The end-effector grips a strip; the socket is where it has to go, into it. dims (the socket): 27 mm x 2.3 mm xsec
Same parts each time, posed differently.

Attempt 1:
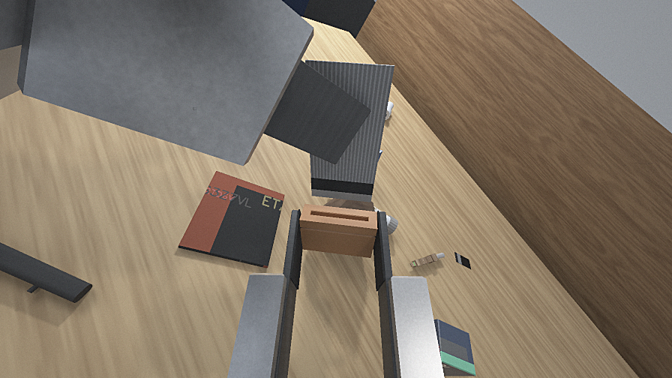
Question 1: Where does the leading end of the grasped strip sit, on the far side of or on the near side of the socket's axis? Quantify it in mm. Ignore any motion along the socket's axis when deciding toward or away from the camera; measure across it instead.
near side, 0.2 mm
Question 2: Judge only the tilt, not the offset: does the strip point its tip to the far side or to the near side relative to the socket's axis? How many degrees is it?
0°
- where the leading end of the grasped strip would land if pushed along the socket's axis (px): (340, 216)
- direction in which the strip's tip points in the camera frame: [-0.03, 0.76, 0.65]

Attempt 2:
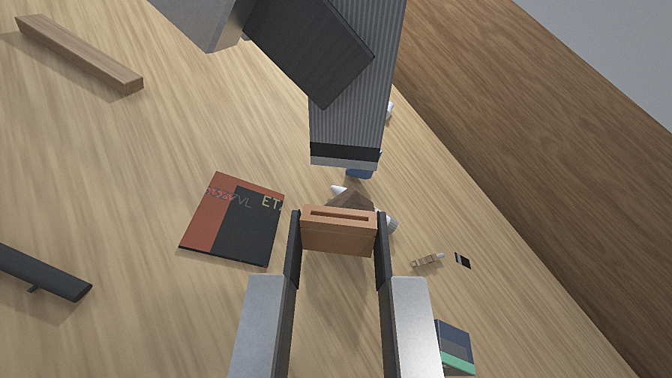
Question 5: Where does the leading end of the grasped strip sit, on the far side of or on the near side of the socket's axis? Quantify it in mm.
far side, 0.1 mm
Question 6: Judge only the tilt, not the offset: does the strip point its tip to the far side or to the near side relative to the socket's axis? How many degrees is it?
0°
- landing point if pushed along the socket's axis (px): (340, 215)
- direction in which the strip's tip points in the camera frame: [-0.03, 0.76, 0.65]

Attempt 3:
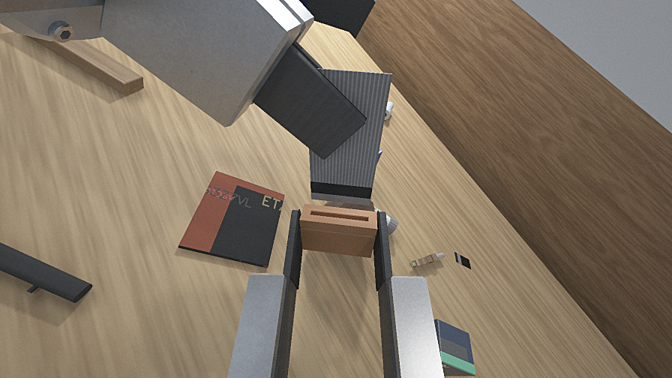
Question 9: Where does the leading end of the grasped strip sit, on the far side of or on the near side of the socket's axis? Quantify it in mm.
0.0 mm
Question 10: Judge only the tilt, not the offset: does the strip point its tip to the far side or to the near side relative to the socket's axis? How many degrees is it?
0°
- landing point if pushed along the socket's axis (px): (339, 215)
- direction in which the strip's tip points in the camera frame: [-0.03, 0.76, 0.65]
